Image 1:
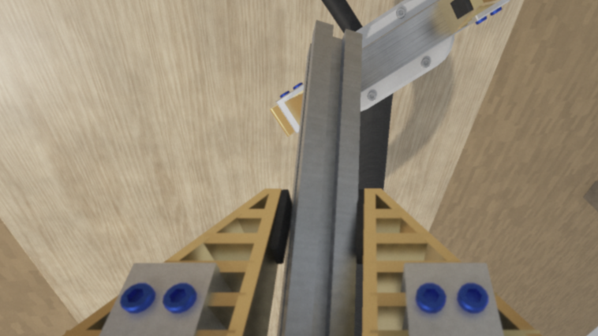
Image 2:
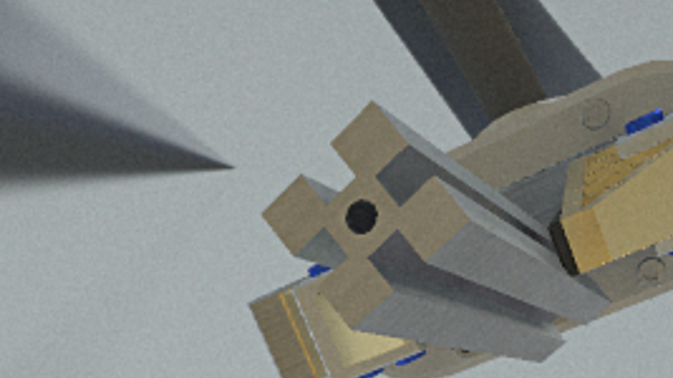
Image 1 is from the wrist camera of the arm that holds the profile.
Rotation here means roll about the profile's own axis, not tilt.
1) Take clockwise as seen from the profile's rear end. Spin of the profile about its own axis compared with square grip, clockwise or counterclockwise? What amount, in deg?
Clockwise, 20 deg
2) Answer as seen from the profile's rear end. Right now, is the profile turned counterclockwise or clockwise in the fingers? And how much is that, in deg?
Clockwise, 20 deg
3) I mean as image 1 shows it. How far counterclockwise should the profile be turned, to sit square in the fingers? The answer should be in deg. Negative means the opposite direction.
20
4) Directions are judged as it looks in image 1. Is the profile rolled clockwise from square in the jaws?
Yes
